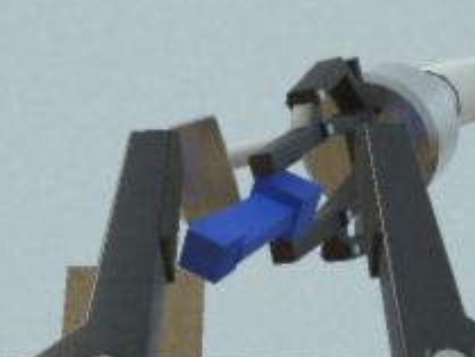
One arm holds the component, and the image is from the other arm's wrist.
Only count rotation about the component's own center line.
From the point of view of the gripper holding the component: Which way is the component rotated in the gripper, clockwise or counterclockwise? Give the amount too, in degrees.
Counterclockwise, 32°
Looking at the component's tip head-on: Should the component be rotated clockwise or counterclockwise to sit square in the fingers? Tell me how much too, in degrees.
Counterclockwise, 32°
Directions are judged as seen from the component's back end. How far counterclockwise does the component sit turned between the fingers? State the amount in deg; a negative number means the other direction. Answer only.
32
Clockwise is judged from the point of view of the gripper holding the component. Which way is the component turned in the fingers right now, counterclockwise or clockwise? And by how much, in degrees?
Counterclockwise, 32°
